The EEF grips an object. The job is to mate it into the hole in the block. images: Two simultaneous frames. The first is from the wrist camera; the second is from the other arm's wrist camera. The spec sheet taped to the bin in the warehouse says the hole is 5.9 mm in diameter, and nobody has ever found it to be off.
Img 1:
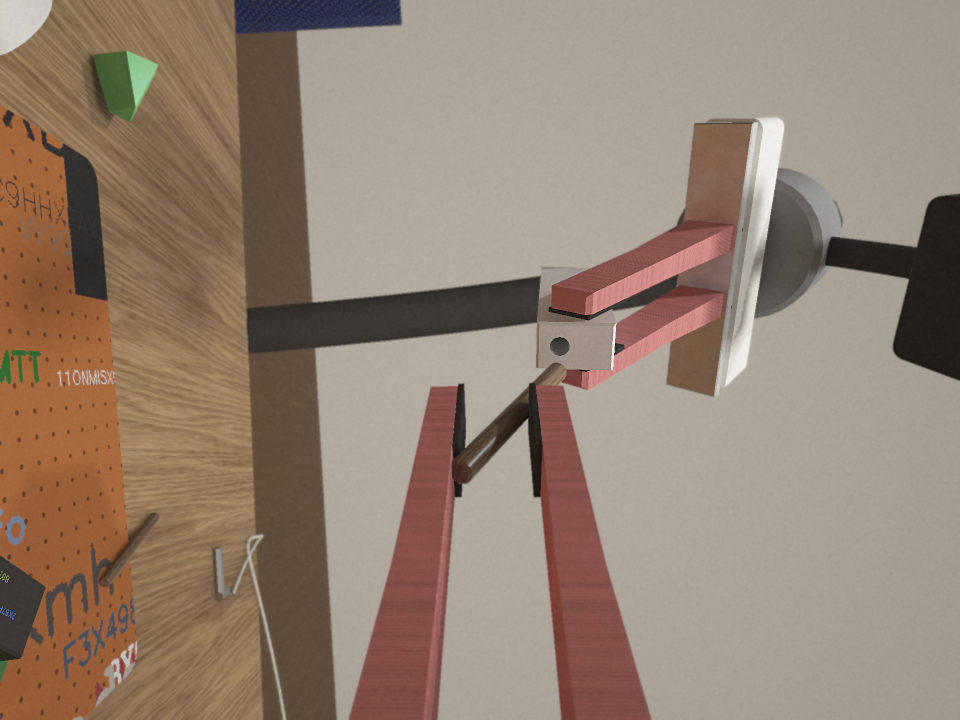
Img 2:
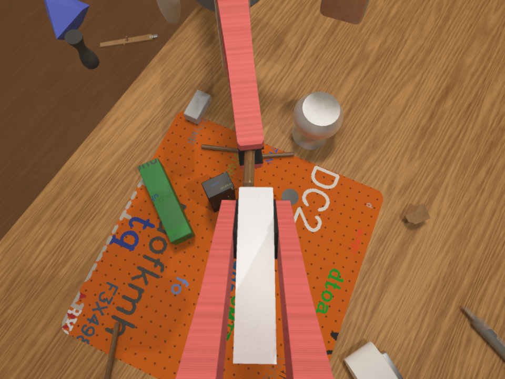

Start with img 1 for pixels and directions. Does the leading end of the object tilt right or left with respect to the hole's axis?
Right
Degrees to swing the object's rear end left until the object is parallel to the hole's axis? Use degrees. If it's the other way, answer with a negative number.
-20
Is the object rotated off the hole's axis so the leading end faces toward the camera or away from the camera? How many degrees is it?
Away, 1 degree
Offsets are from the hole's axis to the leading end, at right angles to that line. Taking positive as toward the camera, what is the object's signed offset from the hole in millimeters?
-4.0 mm
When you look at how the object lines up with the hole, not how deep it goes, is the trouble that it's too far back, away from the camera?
Yes
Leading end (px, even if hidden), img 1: (557, 371)
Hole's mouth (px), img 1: (559, 346)
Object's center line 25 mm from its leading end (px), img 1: (524, 405)
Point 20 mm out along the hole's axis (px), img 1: (560, 373)
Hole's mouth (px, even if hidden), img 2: (256, 201)
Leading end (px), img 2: (248, 185)
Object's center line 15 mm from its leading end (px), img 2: (249, 166)
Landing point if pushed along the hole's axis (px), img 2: (247, 202)
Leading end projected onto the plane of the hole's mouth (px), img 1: (557, 359)
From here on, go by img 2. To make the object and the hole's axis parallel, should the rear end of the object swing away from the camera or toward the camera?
Toward
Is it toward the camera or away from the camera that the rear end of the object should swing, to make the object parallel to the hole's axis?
Toward
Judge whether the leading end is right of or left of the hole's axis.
Left
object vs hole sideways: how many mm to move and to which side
4.0 mm, right
